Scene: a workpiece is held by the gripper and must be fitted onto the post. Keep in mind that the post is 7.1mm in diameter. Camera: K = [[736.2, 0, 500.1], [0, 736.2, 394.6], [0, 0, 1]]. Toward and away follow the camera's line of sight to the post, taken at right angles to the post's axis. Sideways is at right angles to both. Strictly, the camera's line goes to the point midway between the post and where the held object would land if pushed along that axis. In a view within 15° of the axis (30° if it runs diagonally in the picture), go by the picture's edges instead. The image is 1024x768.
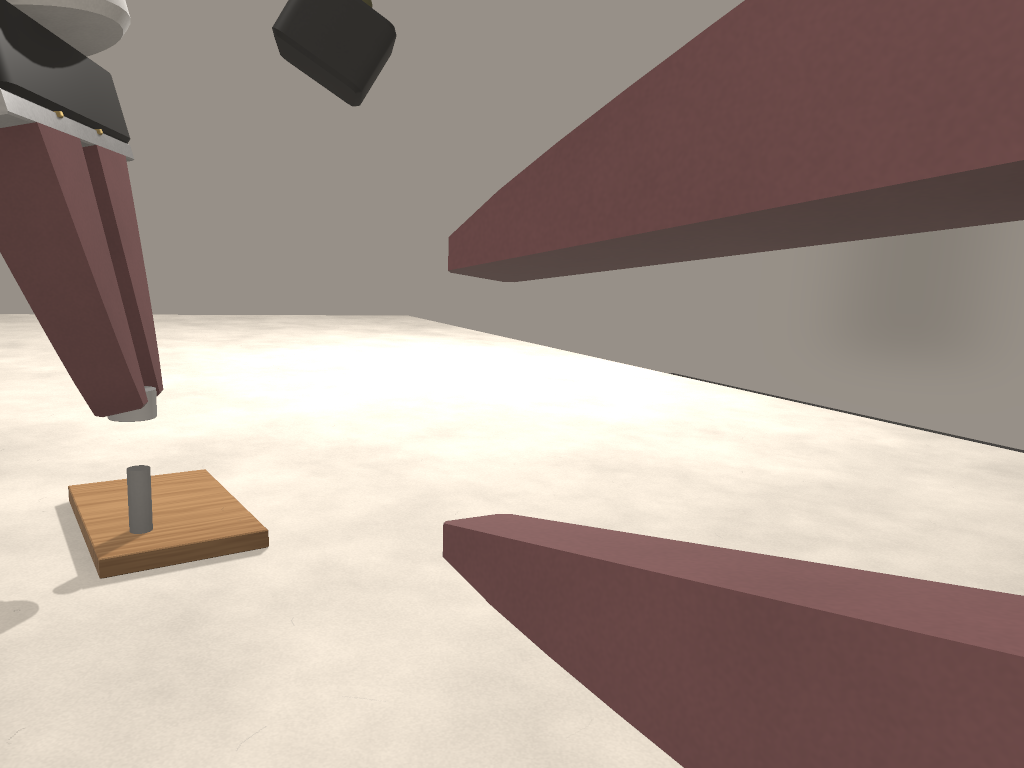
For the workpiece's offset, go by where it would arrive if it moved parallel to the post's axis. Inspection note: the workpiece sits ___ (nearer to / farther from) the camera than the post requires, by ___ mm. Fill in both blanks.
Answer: Farther from, 4 mm

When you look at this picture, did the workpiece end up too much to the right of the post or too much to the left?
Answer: left
